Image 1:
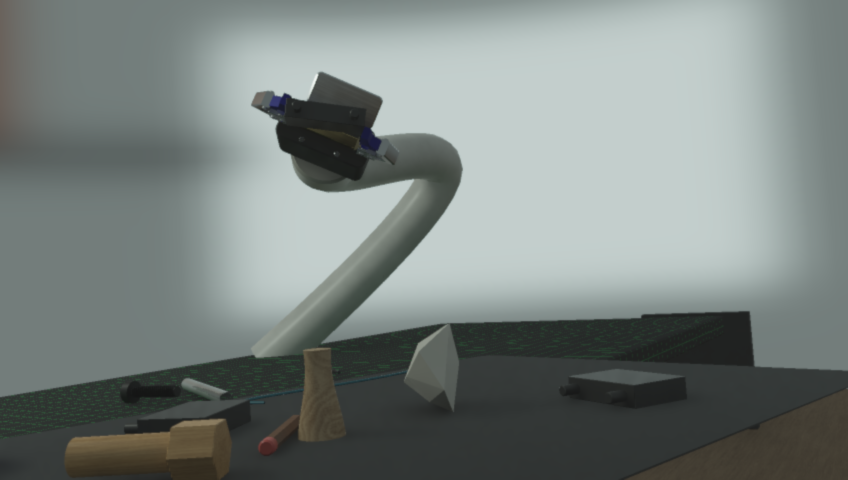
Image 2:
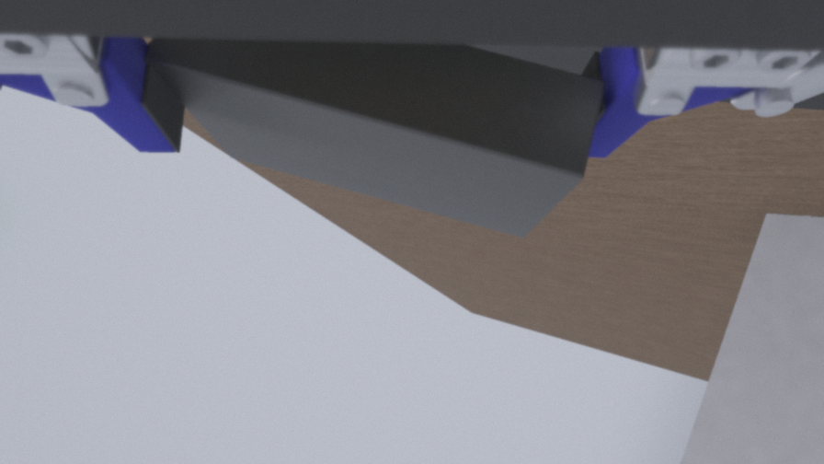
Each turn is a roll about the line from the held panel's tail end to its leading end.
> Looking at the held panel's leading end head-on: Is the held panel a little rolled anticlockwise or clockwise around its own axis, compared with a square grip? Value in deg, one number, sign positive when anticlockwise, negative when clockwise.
16

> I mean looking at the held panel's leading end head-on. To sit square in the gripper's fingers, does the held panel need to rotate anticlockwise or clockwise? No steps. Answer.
Clockwise

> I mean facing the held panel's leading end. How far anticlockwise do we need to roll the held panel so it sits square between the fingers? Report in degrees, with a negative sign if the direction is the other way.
-16

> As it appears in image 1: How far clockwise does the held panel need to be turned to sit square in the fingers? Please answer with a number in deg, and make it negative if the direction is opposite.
16
